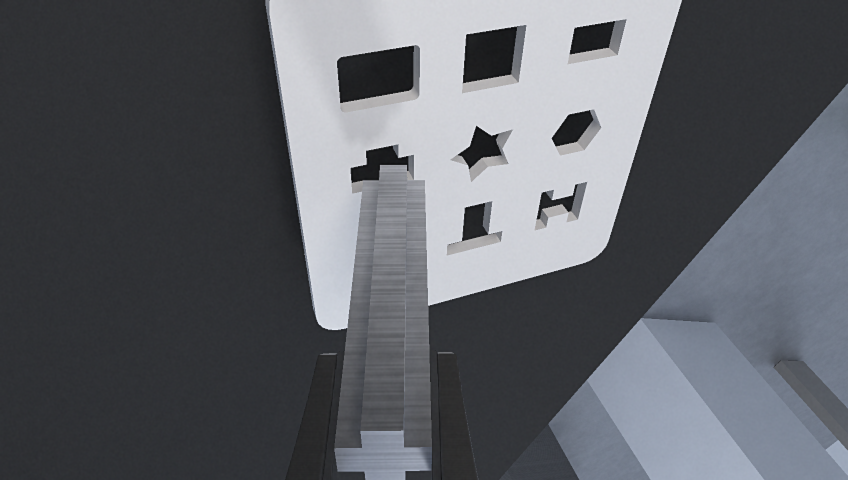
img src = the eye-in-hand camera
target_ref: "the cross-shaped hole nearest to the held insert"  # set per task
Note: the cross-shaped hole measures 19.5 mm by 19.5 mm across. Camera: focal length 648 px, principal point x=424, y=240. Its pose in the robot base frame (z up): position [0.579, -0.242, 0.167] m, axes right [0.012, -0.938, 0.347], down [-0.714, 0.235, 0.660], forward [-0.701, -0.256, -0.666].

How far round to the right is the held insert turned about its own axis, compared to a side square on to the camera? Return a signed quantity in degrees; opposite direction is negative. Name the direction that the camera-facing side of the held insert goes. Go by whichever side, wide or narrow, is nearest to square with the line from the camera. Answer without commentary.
-3.5
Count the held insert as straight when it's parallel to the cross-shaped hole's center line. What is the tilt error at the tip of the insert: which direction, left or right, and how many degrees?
Right, 16.3°
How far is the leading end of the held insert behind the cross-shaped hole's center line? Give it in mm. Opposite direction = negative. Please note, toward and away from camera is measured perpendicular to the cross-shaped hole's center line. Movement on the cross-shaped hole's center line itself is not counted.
-2.9
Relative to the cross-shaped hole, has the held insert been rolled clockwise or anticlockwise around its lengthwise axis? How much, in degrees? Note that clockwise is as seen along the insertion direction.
0.0°
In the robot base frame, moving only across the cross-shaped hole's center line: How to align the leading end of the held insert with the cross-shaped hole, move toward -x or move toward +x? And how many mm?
3.0 mm -x
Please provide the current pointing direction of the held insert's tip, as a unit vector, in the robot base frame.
[-0.10, -0.33, -0.94]
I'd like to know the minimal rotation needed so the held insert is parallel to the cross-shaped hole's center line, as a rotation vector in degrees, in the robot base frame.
[20, -6, 0]
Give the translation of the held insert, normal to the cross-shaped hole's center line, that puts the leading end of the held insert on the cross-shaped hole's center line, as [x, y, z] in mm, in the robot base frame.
[-3.0, -0.3, 0.0]
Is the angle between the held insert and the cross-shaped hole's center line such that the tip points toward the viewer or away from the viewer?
away
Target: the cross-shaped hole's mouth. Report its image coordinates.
x=383, y=174
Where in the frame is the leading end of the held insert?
x=394, y=191
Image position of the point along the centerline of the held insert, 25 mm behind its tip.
x=392, y=247
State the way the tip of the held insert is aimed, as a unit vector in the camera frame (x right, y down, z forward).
[-0.01, -0.62, 0.78]
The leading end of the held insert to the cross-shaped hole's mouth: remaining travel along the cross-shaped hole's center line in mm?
11.8 mm
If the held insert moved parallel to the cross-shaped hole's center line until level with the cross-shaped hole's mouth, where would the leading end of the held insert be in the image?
x=381, y=166
